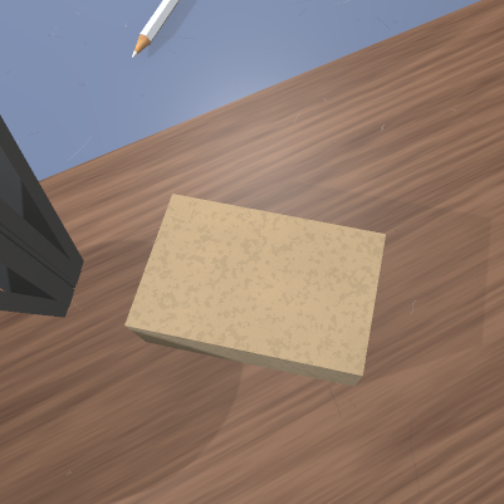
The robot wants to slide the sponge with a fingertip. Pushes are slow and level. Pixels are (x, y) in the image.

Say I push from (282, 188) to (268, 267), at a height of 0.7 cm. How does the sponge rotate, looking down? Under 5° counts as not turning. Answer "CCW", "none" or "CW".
none
